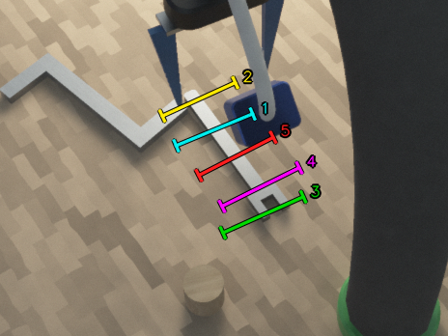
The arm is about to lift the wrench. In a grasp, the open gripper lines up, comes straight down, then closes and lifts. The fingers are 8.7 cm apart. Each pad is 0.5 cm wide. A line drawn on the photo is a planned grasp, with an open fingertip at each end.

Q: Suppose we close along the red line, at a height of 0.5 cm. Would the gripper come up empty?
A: No
